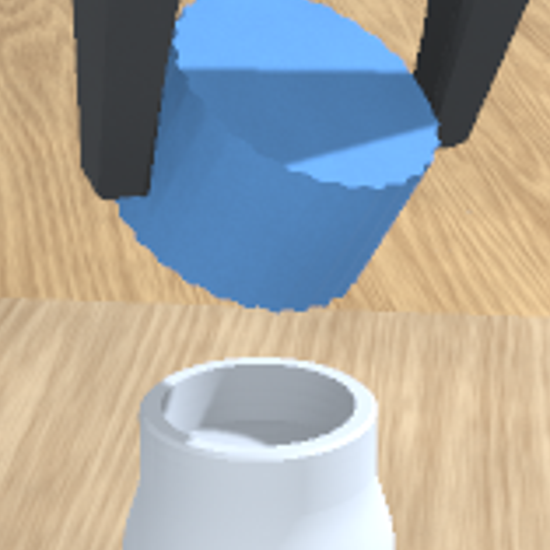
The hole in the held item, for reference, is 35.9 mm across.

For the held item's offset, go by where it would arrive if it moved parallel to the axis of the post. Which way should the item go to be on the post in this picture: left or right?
right
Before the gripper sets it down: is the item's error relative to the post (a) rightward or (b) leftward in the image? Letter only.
b
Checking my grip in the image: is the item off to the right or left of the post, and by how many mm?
Left, 2.9 mm
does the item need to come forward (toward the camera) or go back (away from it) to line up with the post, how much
forward, 6.5 mm
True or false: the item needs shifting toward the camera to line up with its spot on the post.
True
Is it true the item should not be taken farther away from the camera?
Yes
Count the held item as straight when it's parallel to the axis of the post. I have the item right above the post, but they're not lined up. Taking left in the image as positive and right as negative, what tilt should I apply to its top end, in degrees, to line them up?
23°
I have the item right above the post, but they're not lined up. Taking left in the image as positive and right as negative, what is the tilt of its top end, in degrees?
-23°
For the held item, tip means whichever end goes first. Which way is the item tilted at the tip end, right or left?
Left
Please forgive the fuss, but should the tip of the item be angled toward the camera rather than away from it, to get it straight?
Yes
